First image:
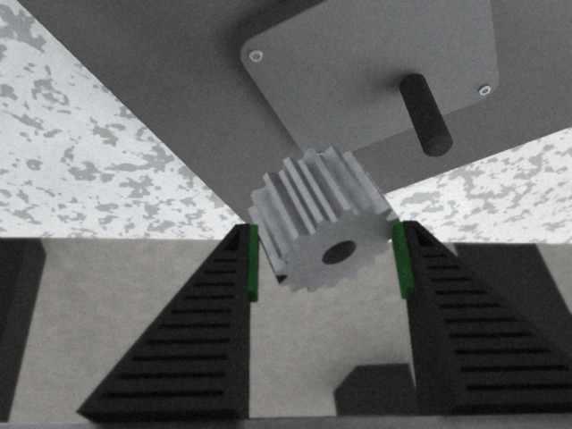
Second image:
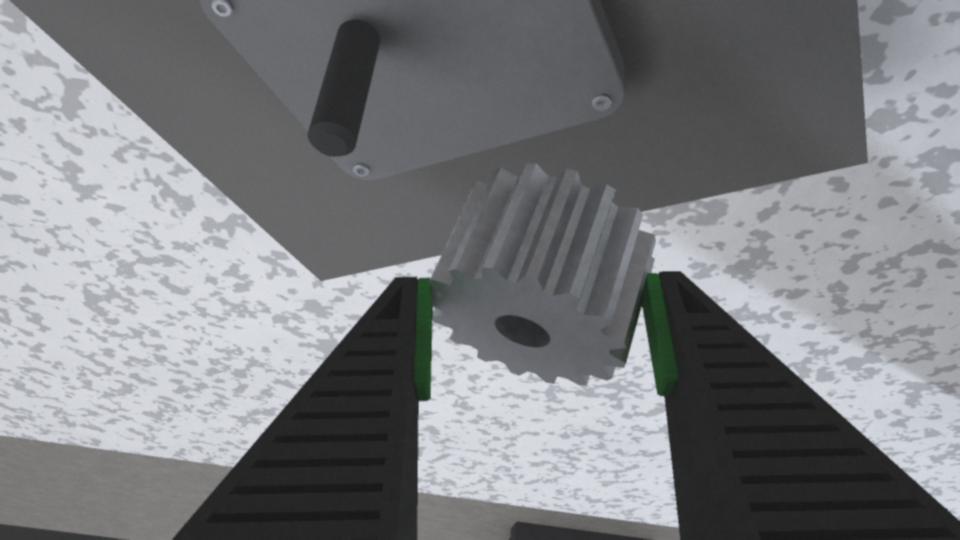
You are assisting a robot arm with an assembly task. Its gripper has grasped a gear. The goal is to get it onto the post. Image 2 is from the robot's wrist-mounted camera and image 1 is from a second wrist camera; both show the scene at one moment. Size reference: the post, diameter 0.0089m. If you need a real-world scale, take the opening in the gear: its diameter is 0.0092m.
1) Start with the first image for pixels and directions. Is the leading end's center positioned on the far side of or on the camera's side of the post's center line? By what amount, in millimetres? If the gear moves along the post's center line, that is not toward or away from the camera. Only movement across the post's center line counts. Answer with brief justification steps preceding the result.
The first image: leading end at (306, 194), post at (439, 149)
The second image: leading end at (558, 232), post at (330, 145)
Let g be the gap along the axis, d the offset away from the first image's camera, and s the offset to the right in the first image
s ≈ -38.8 mm
In the first image it looks -2.9 mm out along the axis: 0.78 g + 0.62 d + 0.11 s = -2.9
In the second image it looks 3.3 mm out along the axis: 0.75 g - 0.52 d + 0.41 s = 3.3
Solving: g = 14.5 mm, d = -16.0 mm
So: Camera's side, 16.0 mm

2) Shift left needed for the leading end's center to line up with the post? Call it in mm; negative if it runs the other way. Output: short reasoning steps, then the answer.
Leading end at (306, 194), post at (439, 149)
Gap along the axis ≈ 14.5 mm
Pushed straight on, it lands at (299, 155)
Its miss has a component of 135.4 px left
Scale that way ≈ 3.48 px/mm
Offset = 135.4 / 3.48 = 38.9 mm
So: -38.9

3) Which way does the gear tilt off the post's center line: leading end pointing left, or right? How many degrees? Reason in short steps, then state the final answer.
Leading end at (306, 194)
20 mm back along its center line: (338, 251)
If it were straight, that would be at (317, 257)
The difference has a component of 21.2 px right
At about 4.05 px/mm, that's 21.2 / 4.05 = 5.2 mm
Its back end leans asin(5.2 / 20) = 15° that way, so its leading end points left
So: Left, 15 degrees
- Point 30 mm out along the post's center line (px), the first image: (474, 232)
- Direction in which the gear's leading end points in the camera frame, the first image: [-0.37, -0.73, 0.57]
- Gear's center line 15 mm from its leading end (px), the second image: (532, 303)
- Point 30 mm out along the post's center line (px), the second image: (294, 282)
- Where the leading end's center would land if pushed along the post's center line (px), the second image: (560, 168)

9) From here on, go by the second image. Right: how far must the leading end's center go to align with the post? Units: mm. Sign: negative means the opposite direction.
-42.1

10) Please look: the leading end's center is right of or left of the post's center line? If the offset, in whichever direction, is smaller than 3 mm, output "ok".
Right
